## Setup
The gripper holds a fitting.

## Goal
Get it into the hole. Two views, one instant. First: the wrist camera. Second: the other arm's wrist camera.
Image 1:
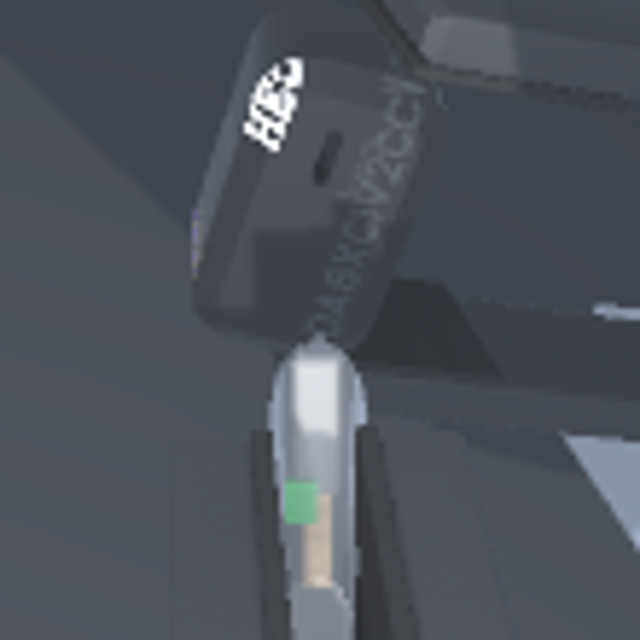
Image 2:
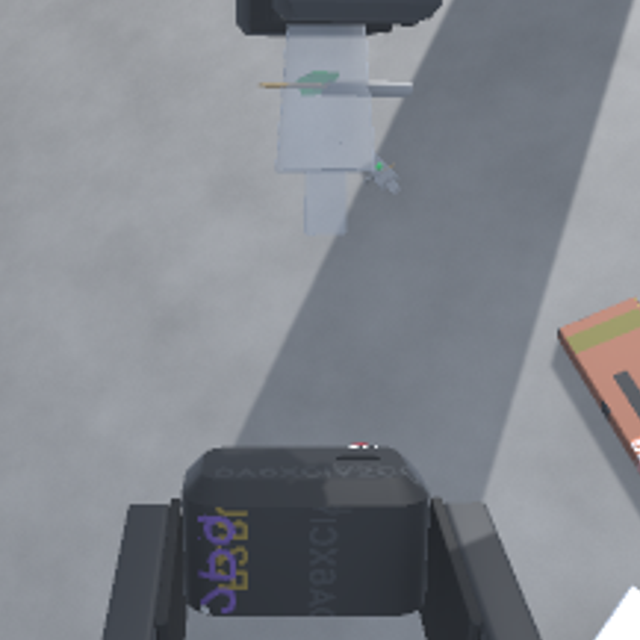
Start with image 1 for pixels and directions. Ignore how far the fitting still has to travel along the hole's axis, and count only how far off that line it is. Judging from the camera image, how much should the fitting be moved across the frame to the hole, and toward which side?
2.4 mm toward the right
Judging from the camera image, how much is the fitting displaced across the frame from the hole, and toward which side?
2.4 mm toward the left
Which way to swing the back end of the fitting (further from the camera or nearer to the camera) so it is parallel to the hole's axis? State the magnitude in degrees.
1 degree further
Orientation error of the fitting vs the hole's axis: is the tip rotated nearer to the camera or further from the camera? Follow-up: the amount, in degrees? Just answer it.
1 degree further
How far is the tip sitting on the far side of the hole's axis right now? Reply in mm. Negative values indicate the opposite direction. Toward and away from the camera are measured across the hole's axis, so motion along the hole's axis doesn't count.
3.5
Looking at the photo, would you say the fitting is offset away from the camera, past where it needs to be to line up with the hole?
Yes
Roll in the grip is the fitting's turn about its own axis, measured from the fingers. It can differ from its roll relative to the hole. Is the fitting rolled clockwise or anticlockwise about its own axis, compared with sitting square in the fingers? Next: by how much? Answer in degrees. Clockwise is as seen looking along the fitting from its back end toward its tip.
0 degrees
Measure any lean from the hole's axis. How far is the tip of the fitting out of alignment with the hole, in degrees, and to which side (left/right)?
3 degrees, right
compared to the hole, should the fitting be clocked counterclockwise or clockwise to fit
clockwise
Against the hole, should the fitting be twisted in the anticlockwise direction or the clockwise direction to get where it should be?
clockwise
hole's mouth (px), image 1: (327, 157)
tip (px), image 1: (318, 361)
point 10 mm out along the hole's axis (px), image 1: (334, 211)
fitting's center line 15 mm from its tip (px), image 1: (317, 481)
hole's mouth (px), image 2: (357, 458)
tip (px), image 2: (325, 234)
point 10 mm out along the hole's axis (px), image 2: (359, 377)
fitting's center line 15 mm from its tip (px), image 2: (326, 96)
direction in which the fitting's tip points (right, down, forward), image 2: [0.02, 0.98, 0.20]
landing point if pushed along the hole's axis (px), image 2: (322, 456)
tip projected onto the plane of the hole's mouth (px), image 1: (303, 197)
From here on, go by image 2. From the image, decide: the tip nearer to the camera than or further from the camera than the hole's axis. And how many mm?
0.4 mm further
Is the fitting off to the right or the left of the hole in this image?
The left
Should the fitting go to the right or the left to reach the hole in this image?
The right
